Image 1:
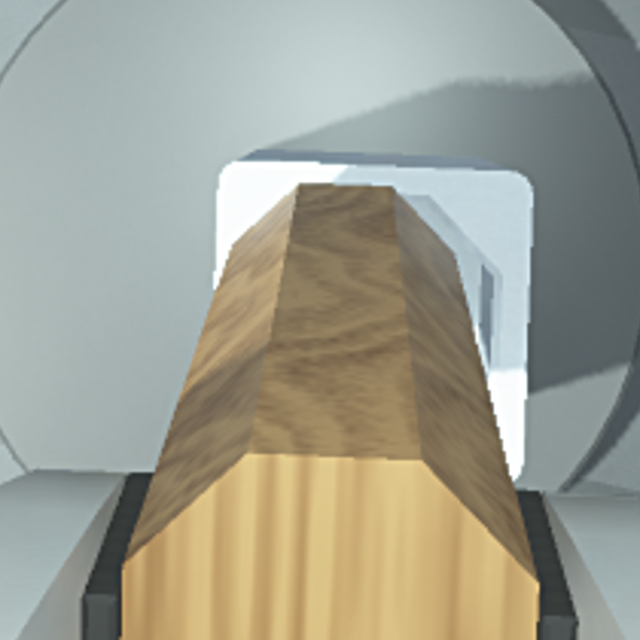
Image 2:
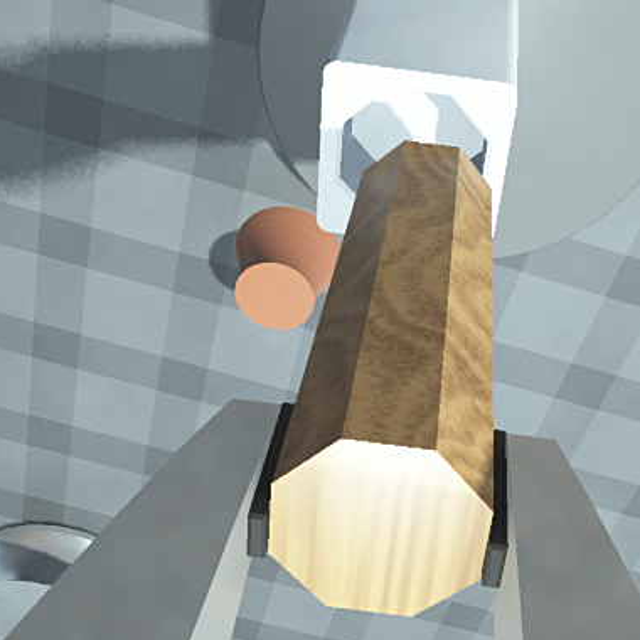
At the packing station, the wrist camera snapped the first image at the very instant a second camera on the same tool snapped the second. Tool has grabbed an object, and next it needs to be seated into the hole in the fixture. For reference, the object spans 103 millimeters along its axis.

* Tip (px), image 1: [341, 294]
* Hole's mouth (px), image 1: [370, 322]
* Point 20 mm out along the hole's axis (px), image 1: [372, 343]
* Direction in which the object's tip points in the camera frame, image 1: [0.04, -0.13, 0.99]
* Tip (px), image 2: [424, 206]
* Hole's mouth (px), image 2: [412, 161]
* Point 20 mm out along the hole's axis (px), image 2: [404, 209]
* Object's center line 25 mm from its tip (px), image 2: [417, 258]
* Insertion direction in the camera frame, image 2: [0.08, -0.64, 0.76]
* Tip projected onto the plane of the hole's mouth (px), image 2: [427, 183]
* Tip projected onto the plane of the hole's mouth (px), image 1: [341, 285]
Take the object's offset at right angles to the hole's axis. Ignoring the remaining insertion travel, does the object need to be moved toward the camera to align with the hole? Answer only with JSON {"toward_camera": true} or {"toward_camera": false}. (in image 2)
{"toward_camera": true}
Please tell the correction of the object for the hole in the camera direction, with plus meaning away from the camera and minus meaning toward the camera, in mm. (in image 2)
-4 mm
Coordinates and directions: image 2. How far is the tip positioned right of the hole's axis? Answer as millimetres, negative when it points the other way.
4
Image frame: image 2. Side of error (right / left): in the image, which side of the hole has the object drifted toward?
Right
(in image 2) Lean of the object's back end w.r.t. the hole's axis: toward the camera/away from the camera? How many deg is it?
7° toward
